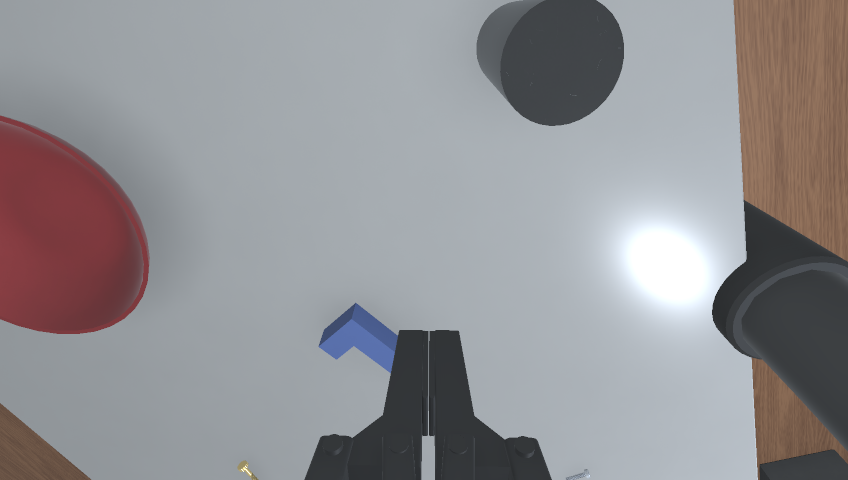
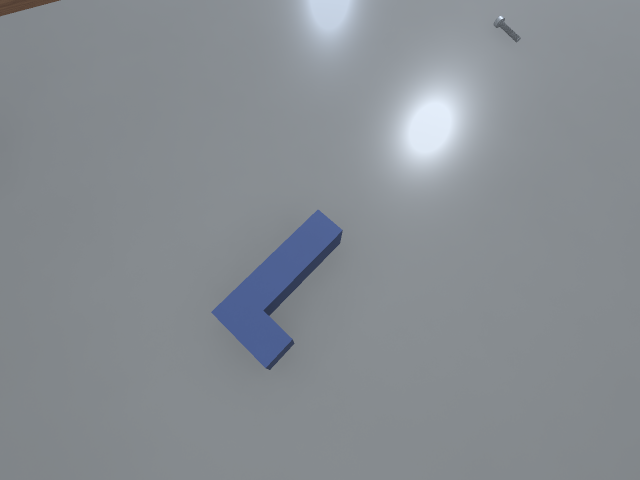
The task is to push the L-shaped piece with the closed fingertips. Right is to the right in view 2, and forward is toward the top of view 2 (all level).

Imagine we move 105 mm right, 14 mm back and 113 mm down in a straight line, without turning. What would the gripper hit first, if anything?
Nothing
